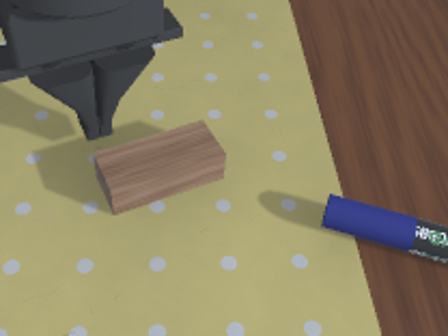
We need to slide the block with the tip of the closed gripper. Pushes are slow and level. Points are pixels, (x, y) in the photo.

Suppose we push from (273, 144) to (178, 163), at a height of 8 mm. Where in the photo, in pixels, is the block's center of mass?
(160, 165)

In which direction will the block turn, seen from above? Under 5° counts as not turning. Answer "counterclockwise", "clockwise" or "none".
none
